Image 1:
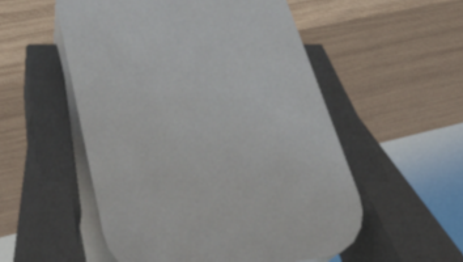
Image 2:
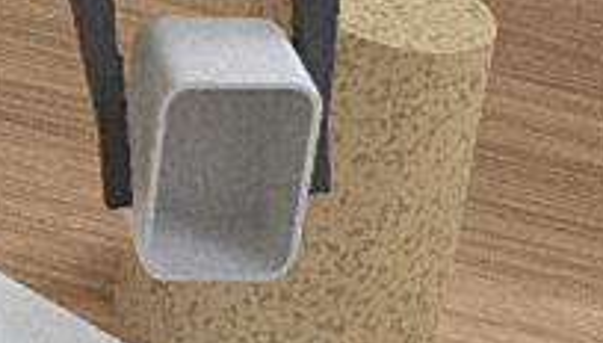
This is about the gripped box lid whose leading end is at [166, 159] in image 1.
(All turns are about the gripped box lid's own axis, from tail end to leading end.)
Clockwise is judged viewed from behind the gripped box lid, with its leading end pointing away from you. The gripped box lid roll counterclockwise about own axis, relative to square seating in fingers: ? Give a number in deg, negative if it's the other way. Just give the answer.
7
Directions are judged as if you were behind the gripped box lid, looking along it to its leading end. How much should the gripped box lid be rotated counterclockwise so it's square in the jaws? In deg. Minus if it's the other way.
-7
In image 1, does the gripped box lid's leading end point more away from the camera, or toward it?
away
